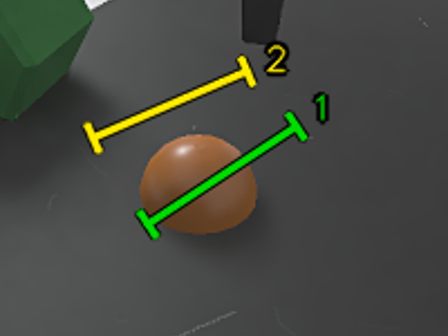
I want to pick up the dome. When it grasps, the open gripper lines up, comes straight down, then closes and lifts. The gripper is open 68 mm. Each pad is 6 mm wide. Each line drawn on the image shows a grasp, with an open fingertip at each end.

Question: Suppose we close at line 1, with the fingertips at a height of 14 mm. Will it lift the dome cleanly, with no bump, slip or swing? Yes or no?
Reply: No
